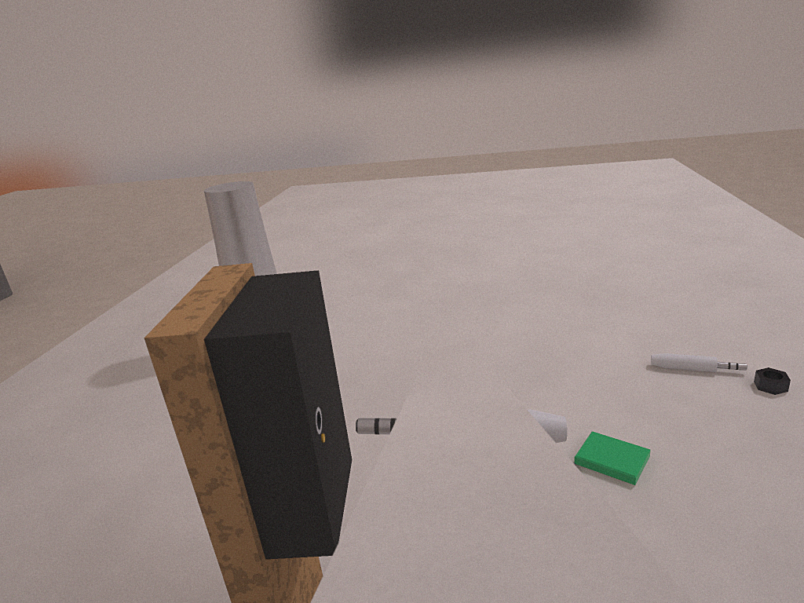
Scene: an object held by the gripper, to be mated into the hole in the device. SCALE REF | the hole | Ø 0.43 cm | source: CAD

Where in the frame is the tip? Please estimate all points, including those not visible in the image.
(356, 425)

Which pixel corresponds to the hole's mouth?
(318, 420)

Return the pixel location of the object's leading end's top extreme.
(356, 420)

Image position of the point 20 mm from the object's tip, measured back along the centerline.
(447, 427)

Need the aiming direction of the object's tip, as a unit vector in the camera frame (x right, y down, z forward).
[-1.00, 0.01, 0.09]

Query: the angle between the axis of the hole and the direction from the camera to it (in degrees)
77°

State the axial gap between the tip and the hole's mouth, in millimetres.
9.0 mm

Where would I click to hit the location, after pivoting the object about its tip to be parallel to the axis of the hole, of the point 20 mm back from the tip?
(446, 419)

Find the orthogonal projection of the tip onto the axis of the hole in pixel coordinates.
(357, 417)

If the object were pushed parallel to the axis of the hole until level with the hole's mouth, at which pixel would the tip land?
(316, 428)

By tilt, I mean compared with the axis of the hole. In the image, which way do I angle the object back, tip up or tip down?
Tip down

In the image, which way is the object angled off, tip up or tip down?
Tip up
